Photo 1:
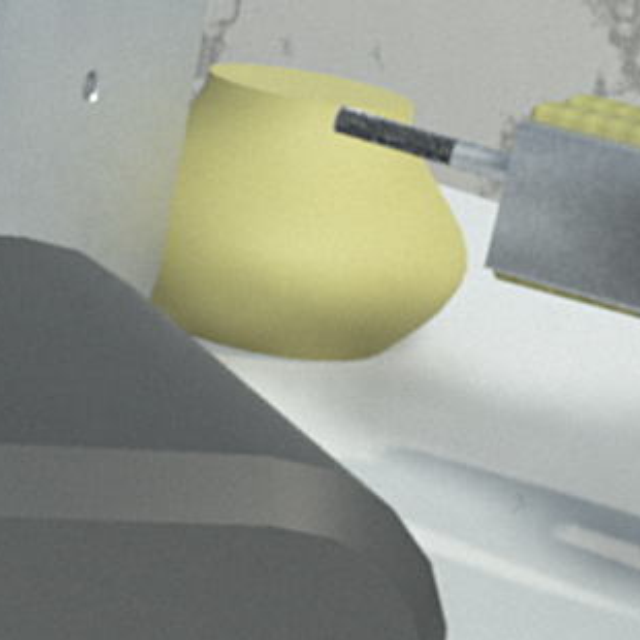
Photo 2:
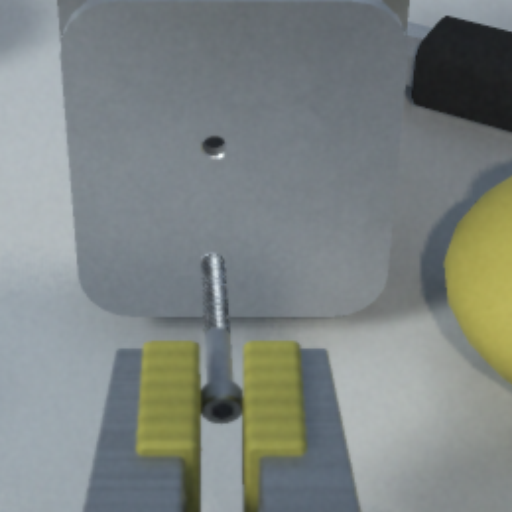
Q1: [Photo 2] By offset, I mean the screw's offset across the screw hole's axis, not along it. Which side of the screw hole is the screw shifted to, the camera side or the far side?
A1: The camera side, 3 mm.
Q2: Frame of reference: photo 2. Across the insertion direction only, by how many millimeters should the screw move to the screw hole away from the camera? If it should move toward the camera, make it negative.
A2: +3 mm
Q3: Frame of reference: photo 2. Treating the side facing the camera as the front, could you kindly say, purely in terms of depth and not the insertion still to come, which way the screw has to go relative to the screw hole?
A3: Toward the back
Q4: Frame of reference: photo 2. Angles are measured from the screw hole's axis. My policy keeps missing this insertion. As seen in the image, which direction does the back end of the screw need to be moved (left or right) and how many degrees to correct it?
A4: Left, 3 degrees
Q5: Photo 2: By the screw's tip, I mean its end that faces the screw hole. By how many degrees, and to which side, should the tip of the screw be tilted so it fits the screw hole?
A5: 3° to the right
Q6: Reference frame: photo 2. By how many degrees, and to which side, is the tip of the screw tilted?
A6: 3° to the left
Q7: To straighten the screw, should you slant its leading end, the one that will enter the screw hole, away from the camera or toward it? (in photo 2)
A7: away
